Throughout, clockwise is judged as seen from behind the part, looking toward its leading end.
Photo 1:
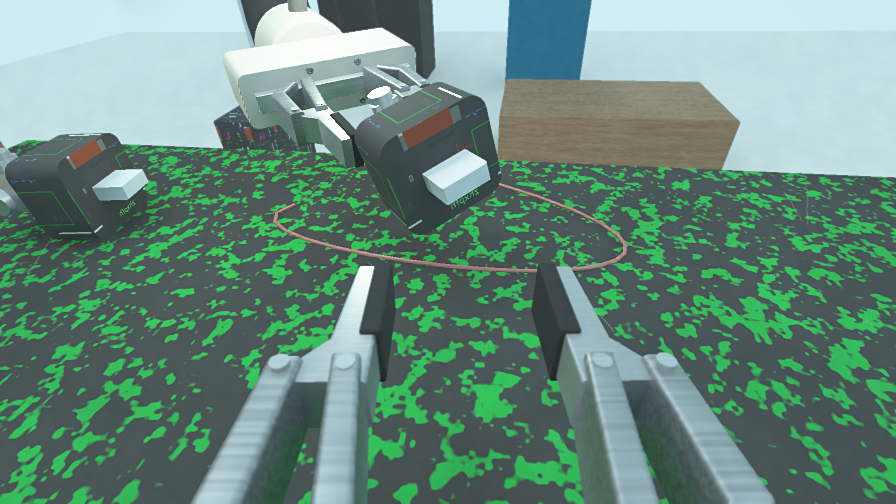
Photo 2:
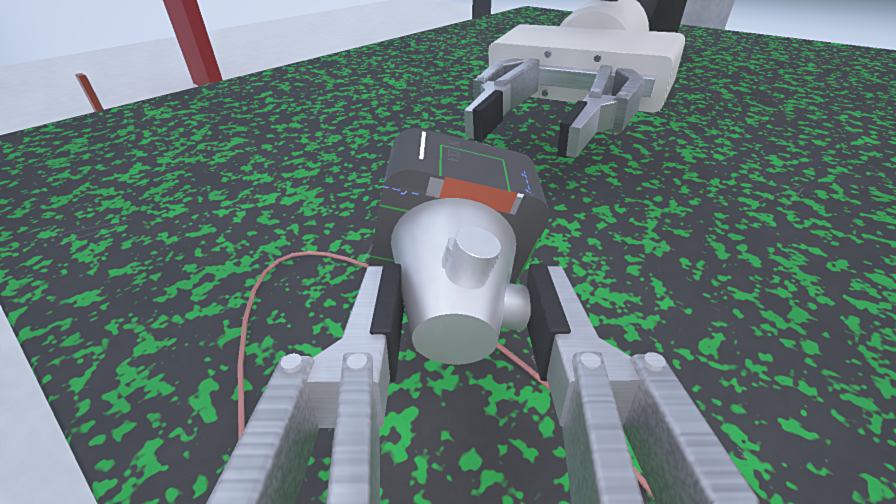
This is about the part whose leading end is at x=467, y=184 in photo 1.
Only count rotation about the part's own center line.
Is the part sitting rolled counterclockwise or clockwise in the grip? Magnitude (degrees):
Clockwise, 13.9 degrees
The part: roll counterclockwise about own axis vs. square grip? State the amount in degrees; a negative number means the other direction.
-13.9
